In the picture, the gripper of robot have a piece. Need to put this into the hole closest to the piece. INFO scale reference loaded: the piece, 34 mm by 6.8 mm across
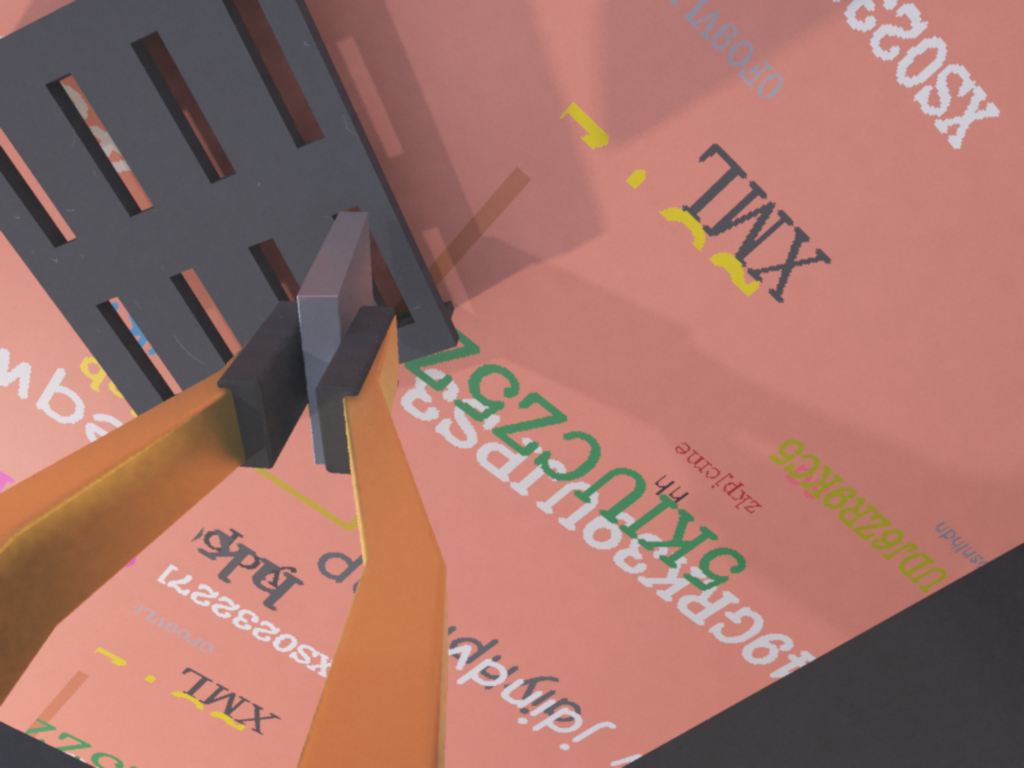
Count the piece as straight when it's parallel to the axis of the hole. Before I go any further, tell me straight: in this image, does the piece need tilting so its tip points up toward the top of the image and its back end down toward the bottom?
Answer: Yes
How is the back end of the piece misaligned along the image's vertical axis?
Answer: Tilted up
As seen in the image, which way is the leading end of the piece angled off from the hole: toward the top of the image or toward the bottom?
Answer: bottom
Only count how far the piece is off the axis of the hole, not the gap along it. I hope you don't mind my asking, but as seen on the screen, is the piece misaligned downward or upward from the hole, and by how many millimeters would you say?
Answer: Upward, 2 mm
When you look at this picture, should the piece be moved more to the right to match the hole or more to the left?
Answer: right
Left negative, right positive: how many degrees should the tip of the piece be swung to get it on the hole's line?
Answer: 9°
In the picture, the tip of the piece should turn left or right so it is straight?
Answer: right
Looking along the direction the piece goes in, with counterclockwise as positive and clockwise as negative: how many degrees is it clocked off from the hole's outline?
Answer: -23°
